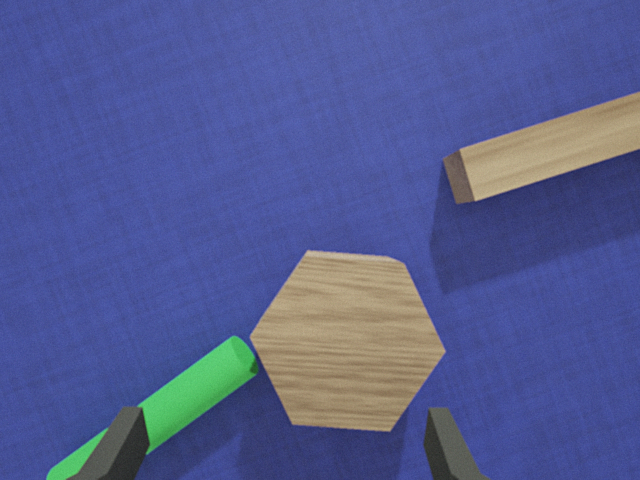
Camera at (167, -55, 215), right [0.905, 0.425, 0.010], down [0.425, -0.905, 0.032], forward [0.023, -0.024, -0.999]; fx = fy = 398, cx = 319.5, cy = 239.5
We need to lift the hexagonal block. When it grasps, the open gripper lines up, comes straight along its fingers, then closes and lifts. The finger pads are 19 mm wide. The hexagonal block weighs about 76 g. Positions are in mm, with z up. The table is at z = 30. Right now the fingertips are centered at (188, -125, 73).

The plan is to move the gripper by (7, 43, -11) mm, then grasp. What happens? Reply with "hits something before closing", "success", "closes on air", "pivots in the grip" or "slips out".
success

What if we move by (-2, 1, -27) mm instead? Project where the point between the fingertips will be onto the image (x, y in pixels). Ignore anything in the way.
(288, 392)
